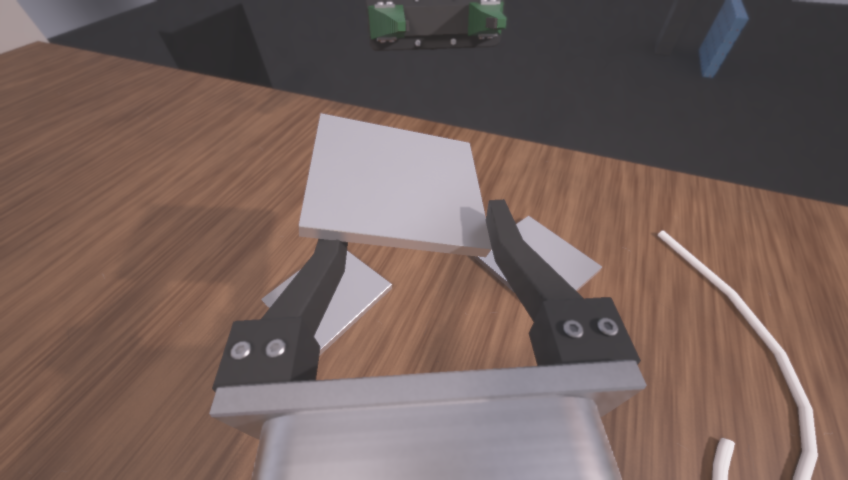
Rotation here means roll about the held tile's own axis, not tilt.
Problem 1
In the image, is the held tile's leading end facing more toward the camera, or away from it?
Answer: away
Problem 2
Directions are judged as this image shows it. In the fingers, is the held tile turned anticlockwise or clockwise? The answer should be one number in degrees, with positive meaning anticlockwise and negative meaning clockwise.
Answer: -17
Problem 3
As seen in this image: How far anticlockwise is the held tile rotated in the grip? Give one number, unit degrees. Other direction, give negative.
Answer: -17
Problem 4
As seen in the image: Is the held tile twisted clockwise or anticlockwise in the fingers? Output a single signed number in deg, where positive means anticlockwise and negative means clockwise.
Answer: -17
